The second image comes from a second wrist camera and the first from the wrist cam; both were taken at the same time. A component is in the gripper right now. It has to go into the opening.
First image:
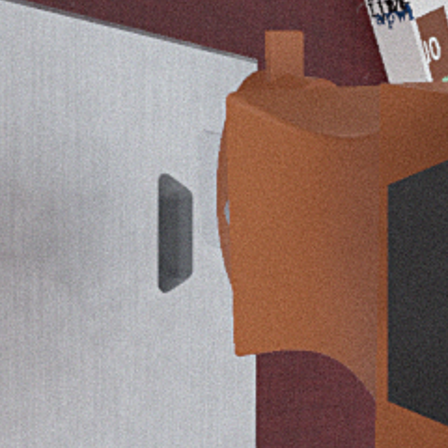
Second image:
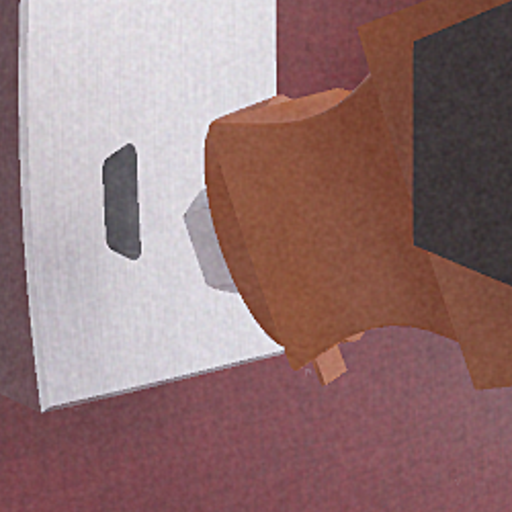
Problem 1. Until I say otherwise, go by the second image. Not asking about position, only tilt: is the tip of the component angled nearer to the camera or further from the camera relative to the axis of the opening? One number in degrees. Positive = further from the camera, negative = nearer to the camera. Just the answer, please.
-3

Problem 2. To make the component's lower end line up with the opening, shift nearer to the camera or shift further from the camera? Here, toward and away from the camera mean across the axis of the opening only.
Nearer

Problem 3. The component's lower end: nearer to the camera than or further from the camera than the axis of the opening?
Further

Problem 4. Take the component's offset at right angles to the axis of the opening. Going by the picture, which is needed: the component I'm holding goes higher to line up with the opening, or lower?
higher

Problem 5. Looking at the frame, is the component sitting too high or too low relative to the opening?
Too low

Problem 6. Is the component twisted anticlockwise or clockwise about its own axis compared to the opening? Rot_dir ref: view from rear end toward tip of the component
Anticlockwise

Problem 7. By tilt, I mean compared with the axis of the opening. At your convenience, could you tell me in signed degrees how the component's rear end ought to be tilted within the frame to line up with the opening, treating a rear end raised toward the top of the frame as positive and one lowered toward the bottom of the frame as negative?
-12°

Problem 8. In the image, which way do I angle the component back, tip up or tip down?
Tip up
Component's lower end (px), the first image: [212, 185]
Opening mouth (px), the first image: [175, 233]
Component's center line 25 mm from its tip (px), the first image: [356, 224]
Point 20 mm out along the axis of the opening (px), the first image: [285, 232]
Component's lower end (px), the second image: [204, 247]
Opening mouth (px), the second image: [121, 203]
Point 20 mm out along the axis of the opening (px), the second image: [212, 206]
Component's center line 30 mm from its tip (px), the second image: [390, 201]
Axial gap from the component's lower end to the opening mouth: 12.2 mm
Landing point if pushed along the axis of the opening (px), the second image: [150, 242]
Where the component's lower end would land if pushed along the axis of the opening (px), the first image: [146, 188]

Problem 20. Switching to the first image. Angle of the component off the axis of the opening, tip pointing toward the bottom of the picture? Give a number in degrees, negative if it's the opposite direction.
-11

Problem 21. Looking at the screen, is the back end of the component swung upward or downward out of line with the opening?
downward
